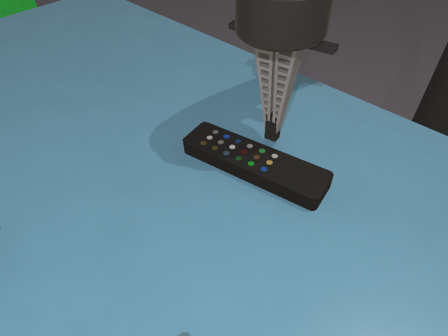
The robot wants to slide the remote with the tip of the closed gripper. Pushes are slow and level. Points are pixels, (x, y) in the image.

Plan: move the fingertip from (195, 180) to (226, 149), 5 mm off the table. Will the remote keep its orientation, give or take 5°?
No.
